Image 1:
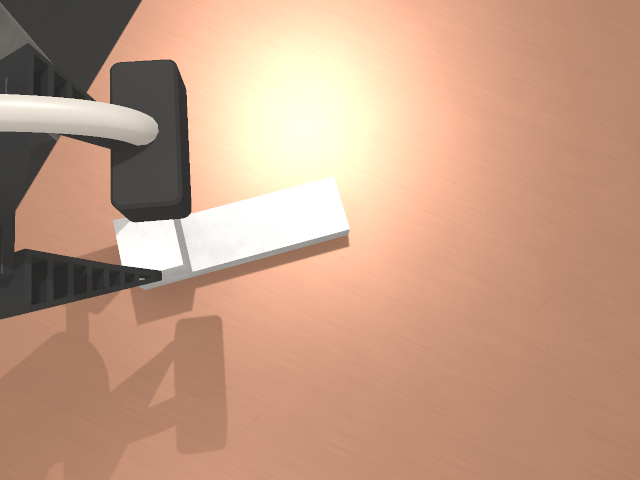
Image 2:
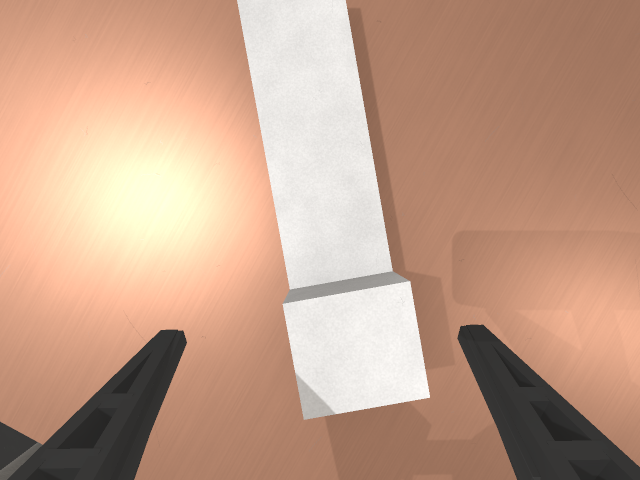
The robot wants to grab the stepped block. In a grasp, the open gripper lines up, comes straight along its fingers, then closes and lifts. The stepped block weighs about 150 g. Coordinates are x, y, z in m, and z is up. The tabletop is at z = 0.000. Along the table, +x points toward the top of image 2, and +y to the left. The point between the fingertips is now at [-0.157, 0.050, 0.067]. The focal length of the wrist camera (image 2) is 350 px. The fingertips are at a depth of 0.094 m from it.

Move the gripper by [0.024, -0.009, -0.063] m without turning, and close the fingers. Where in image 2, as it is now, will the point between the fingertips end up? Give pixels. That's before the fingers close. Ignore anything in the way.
[341, 239]

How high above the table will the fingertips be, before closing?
0.003 m

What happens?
It's held firmly, and lifts cleanly.

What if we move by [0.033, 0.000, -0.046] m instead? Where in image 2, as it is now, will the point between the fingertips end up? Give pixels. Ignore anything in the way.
[321, 216]

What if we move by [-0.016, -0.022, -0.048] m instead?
[376, 337]

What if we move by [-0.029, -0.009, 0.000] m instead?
[356, 439]
